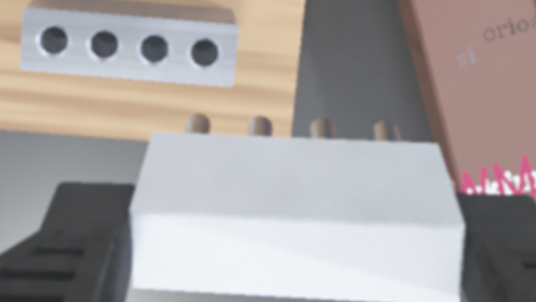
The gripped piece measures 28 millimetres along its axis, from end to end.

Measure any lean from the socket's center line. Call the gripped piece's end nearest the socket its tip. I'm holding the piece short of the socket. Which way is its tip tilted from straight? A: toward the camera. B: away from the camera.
A

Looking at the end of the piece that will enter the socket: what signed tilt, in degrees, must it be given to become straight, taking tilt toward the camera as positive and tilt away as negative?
-7°

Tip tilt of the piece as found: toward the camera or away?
As found, the tip is tilted 7° toward the camera.

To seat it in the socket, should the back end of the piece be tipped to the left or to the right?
right

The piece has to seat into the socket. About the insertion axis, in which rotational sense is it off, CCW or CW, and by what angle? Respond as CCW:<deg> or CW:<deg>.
CCW:5

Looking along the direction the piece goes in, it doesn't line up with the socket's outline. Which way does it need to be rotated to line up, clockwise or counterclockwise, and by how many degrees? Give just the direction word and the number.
clockwise 5

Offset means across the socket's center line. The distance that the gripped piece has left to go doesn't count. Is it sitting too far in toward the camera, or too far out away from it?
Too far out away from it

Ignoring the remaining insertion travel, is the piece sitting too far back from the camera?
Yes.

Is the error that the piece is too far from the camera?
Yes

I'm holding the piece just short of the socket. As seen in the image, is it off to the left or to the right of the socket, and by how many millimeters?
To the right, 21.9 mm

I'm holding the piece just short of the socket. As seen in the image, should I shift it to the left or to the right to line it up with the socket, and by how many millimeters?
To the left, 21.9 mm
